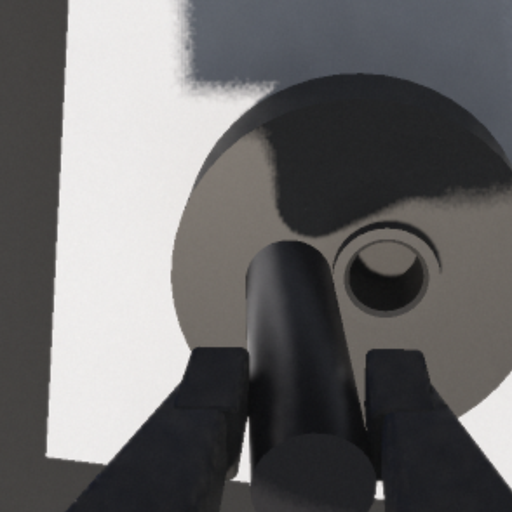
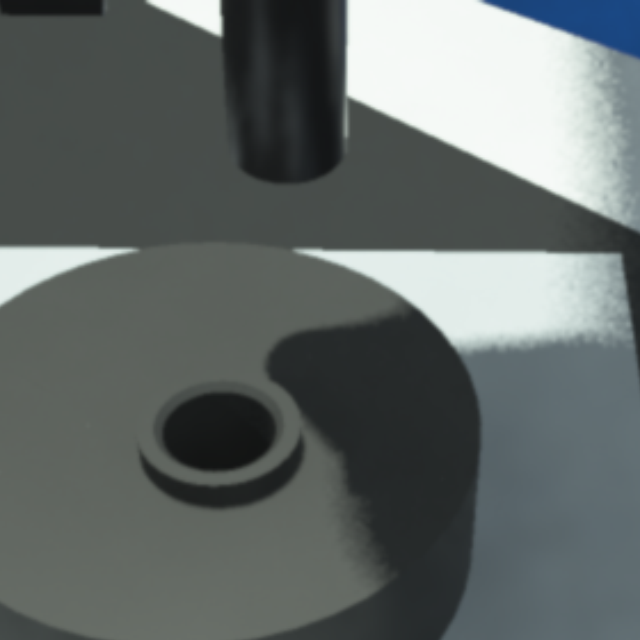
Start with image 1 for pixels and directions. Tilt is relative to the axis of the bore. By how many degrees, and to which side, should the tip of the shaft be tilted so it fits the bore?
5° to the right
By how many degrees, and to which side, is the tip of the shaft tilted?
5° to the left
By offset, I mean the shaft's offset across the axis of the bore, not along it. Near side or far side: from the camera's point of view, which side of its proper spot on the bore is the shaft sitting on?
Near side
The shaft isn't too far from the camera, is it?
No, it isn't.
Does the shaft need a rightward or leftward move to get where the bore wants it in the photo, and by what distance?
Rightward, 20.1 mm
